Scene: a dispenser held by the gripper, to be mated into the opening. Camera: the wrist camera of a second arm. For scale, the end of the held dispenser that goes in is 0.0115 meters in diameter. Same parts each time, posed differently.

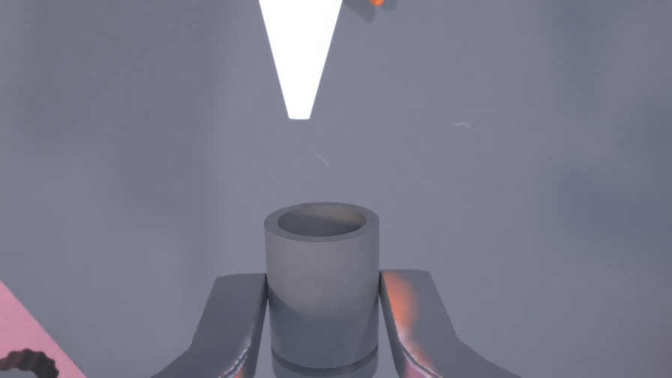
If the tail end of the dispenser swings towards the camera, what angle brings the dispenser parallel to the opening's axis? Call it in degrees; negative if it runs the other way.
14

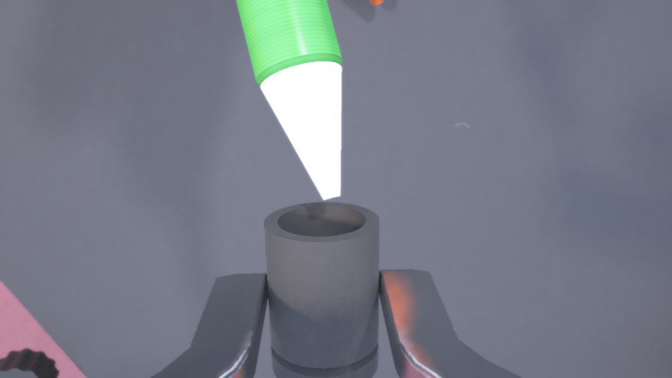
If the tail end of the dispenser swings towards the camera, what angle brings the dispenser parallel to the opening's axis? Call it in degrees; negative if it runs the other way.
22

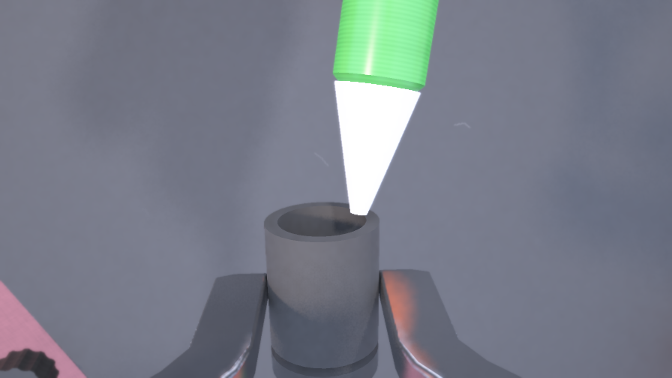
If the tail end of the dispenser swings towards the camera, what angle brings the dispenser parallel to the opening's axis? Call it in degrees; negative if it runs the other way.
9
